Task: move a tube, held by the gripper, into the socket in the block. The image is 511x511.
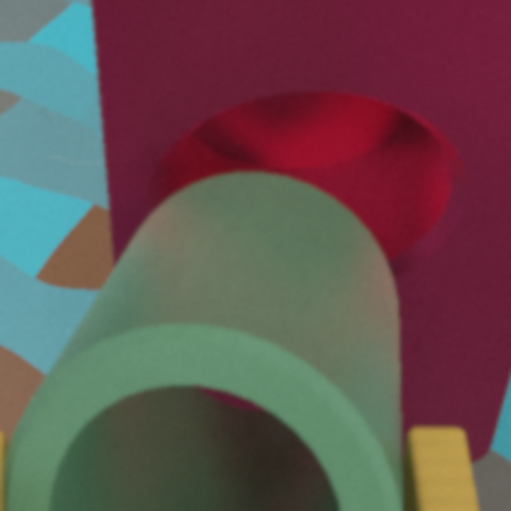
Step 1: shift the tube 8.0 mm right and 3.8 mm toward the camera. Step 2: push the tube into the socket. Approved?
Not yet. Swing the tube's rear end 7 degrees right and 34 degrees away from the camera, pivoting on its leading end. Then make that move, and push it straight in.
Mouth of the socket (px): [306, 203]
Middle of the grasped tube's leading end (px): [255, 311]
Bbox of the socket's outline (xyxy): [161, 102, 453, 289]
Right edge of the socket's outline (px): [453, 194]
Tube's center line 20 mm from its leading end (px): [236, 379]
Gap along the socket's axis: 14.3 mm
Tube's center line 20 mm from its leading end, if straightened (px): [262, 457]
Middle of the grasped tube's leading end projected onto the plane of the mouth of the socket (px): [251, 223]
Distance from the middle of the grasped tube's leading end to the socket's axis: 8.9 mm
